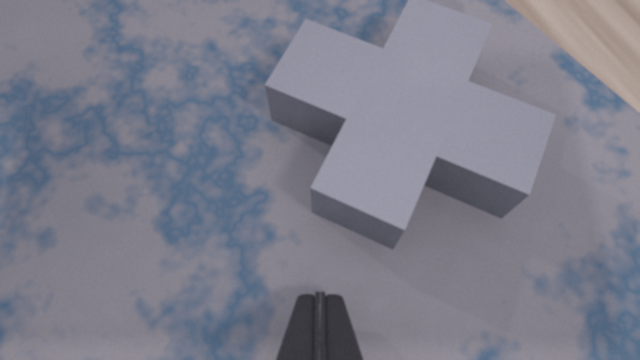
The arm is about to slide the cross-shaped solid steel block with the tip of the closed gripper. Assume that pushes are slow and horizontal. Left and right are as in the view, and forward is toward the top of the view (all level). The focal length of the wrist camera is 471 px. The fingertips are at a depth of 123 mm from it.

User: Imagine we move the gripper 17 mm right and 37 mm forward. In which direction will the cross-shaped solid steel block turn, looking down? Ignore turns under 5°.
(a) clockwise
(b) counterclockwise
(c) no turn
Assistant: c

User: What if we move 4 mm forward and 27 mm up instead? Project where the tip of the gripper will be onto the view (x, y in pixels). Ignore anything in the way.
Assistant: (320, 271)

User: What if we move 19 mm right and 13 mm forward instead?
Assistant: (390, 255)

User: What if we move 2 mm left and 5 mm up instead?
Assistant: (313, 303)
